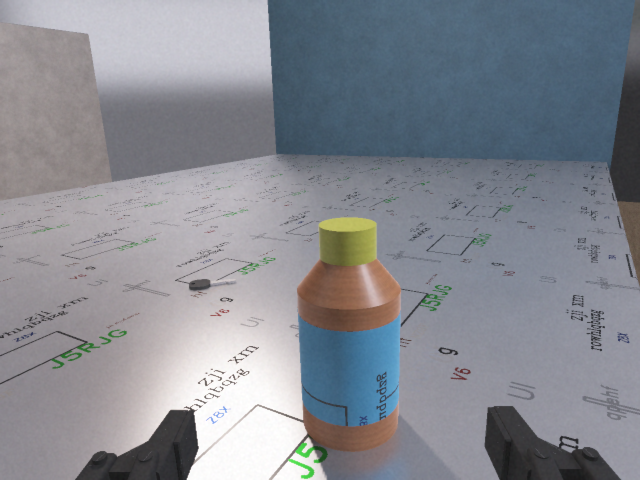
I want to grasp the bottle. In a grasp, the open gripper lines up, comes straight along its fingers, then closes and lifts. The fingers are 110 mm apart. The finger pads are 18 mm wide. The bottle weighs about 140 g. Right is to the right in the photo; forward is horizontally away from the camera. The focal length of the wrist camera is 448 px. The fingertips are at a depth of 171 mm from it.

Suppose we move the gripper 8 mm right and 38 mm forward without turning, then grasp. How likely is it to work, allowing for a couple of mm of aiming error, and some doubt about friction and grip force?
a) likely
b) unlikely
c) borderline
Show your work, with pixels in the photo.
Open fingertips: (236, 373) and (475, 369)
Their height above the table: 47 mm
Way in: clear.
Between the pads: nothing. They close 2 mm short of it.
Answer: b
